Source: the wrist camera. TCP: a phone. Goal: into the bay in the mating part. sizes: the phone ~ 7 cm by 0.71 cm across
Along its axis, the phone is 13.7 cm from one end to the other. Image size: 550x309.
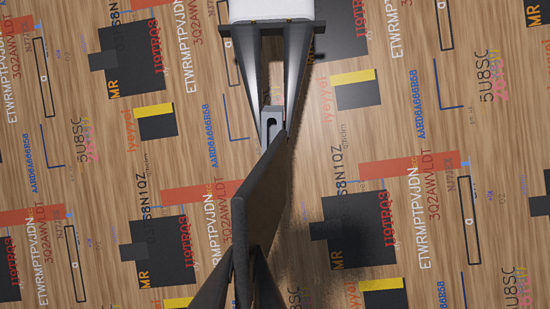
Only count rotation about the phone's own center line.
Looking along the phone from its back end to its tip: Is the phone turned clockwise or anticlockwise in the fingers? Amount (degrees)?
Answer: 0 degrees
